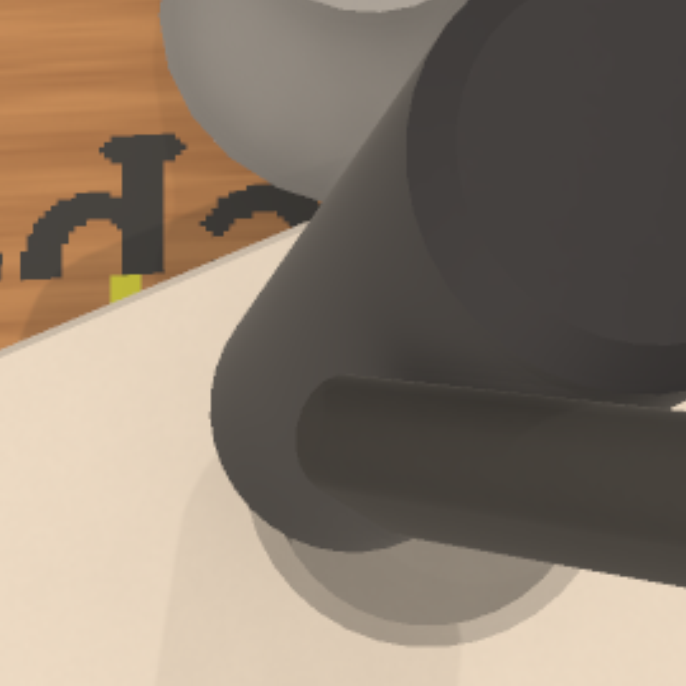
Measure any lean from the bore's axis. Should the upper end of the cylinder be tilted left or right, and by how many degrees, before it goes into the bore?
Left, 12 degrees
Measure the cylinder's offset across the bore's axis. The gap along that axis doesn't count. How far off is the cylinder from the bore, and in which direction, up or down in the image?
3 mm up
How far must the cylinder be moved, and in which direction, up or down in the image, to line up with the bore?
3 mm down
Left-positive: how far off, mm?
7 mm
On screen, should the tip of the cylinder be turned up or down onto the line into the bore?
down
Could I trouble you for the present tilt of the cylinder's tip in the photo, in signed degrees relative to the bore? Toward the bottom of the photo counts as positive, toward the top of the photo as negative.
-4°
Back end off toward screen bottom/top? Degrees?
Toward screen bottom, 4°
